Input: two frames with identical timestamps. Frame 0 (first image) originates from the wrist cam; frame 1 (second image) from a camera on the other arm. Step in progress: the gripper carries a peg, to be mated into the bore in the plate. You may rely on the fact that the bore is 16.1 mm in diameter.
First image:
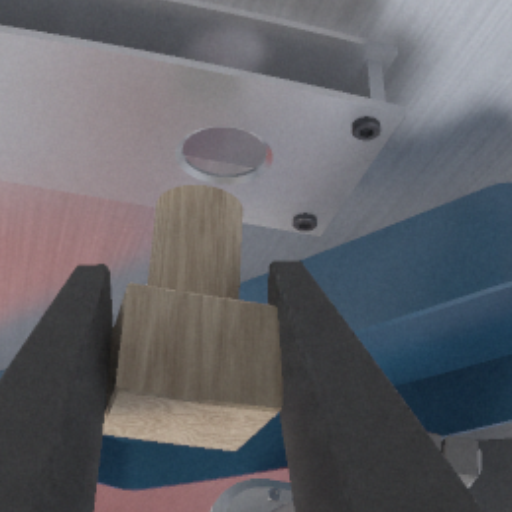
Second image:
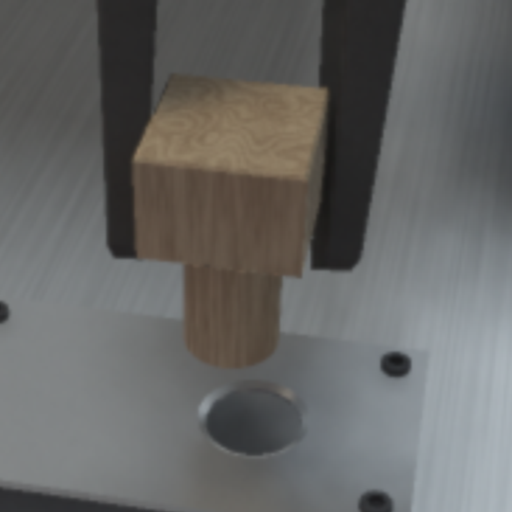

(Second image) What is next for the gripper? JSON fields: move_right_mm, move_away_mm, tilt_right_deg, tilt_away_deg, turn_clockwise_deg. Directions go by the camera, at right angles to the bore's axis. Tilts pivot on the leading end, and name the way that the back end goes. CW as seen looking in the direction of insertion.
{"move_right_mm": 4.0, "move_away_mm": -3.4, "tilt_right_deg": 0, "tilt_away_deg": 0, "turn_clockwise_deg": 0}
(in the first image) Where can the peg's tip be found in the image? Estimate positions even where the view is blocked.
(199, 209)
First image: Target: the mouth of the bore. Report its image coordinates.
(224, 156)
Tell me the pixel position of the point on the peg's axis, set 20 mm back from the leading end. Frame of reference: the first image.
(191, 312)
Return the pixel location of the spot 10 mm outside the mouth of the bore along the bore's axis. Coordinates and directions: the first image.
(221, 200)
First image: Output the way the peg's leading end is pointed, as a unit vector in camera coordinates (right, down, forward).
[0.07, -0.85, 0.53]
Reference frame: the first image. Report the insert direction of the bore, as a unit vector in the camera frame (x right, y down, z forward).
[0.07, -0.85, 0.53]
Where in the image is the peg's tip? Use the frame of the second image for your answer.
(231, 336)
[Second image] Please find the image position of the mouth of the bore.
(253, 417)
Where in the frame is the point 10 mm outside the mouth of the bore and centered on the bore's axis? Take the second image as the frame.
(255, 372)
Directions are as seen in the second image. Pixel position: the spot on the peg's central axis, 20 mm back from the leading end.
(233, 234)
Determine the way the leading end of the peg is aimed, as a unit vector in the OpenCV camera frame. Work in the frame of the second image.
[-0.01, 0.73, 0.68]
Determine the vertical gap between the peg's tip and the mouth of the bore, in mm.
14
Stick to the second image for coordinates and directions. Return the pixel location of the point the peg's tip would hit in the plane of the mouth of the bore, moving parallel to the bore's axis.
(230, 403)
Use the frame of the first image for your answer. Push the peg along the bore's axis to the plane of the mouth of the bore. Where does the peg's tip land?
(204, 144)
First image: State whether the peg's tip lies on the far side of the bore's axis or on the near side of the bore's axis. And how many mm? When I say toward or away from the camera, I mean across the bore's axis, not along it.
4 mm to the near side
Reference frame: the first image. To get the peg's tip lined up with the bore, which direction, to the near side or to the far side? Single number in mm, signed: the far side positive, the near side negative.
4
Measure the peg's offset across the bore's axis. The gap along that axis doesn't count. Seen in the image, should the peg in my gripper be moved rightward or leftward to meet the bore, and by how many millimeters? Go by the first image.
Rightward, 4 mm
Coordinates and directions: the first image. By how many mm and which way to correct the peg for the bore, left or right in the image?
4 mm right
